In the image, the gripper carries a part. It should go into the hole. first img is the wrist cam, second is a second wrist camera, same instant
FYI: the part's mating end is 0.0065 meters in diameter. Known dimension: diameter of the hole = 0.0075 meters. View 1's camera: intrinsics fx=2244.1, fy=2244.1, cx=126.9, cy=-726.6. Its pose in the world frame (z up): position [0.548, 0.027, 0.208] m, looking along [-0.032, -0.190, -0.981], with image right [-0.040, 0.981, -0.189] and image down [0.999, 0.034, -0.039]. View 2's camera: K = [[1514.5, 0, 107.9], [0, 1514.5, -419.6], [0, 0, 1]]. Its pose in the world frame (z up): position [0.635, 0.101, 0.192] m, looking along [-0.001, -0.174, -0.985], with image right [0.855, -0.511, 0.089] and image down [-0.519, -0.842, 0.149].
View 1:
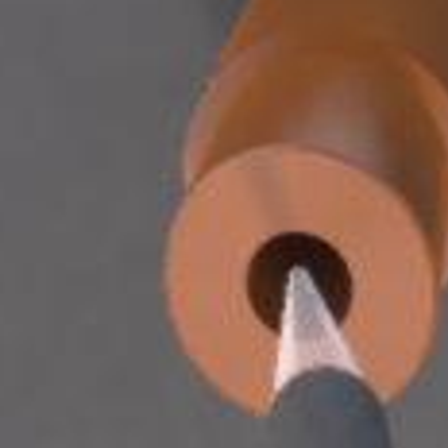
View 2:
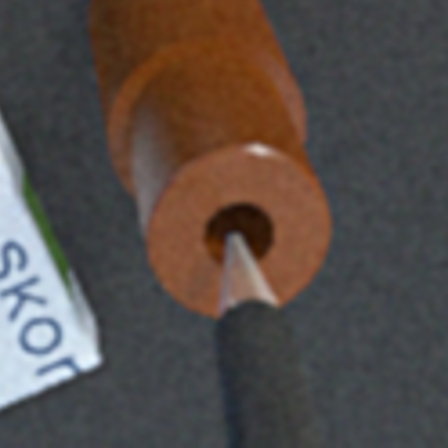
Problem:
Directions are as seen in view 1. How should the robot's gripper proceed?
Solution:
Tilt the part's back end 11° left, pivoting on its leading end. Shift the part 0.7 mm to the far side. Then slide it straight in.
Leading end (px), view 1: (299, 277)
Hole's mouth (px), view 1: (299, 286)
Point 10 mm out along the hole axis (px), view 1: (281, 349)
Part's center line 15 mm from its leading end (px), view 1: (317, 381)
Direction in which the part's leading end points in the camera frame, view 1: [0.00, 0.02, 1.00]
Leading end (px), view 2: (233, 240)
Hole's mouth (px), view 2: (239, 235)
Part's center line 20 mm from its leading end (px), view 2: (252, 334)
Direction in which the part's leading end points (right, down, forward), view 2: [0.00, 0.02, 1.00]
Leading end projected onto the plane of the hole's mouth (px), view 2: (233, 239)
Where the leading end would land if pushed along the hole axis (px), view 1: (299, 275)
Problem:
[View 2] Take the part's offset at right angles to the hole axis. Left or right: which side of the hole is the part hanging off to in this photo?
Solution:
left
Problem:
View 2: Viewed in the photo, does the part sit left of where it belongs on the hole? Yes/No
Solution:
Yes
